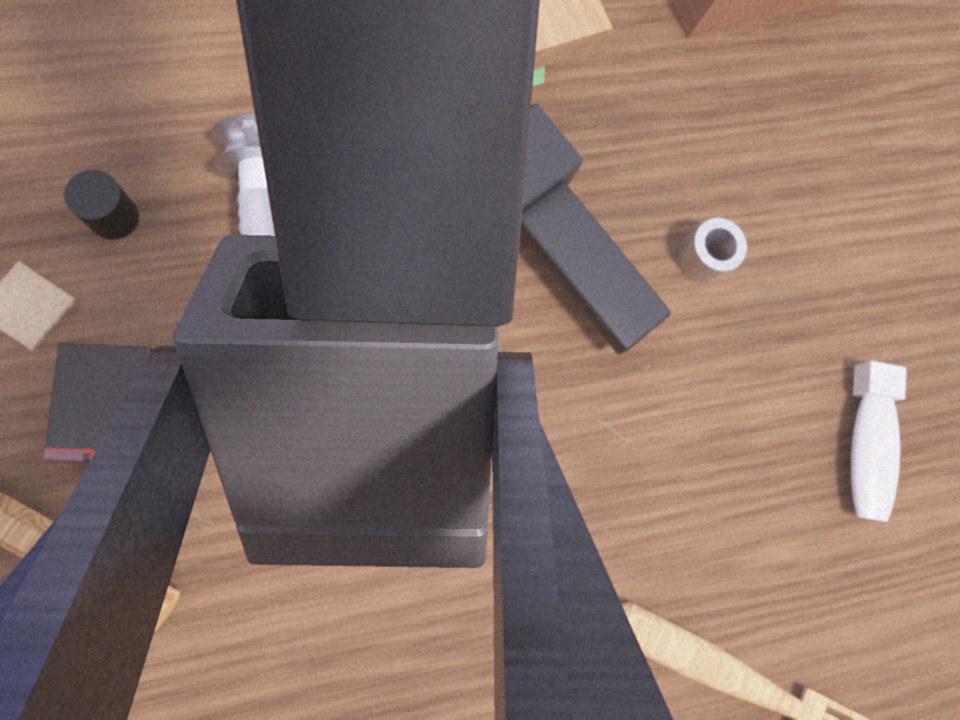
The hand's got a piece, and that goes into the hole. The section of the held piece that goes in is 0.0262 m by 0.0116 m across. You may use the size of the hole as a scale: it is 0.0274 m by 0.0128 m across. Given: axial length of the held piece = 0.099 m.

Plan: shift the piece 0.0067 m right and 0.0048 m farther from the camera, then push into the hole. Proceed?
Not yet. That move goes the wrong way. Shift the piece 0.0067 m left and 0.0048 m farther from the camera. Then push it straight in.
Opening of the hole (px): [347, 284]
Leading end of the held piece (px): [403, 300]
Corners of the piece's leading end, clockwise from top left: [312, 276], [500, 282], [502, 327], [298, 320]
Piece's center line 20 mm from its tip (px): [398, 144]
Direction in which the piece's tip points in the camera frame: [-0.04, 0.76, 0.65]
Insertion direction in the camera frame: [-0.03, 0.75, 0.66]
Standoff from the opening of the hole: 0.0004 m
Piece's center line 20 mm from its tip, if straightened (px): [395, 145]
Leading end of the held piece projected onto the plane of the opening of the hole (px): [403, 303]
